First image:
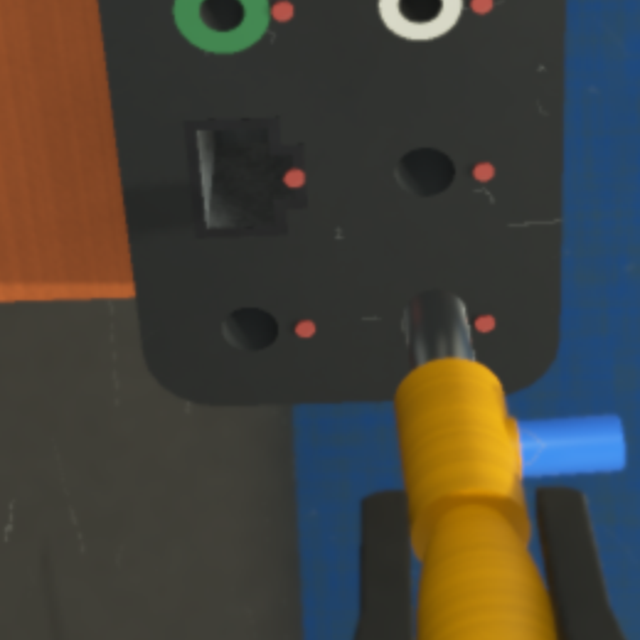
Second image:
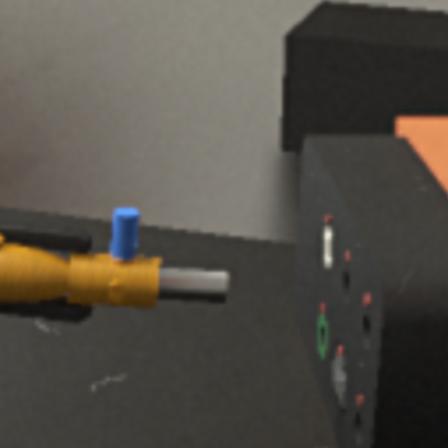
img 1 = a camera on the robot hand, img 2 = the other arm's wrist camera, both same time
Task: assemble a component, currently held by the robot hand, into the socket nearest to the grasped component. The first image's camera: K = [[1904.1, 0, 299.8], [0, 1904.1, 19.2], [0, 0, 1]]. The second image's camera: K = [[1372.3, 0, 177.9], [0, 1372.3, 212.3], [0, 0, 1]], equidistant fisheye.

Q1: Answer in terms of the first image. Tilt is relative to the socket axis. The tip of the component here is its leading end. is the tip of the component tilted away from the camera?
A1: yes
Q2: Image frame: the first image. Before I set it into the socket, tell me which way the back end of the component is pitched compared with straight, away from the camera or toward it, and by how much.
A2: Toward the camera by 2°
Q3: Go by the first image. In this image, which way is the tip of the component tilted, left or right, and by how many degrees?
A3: Left, 4 degrees
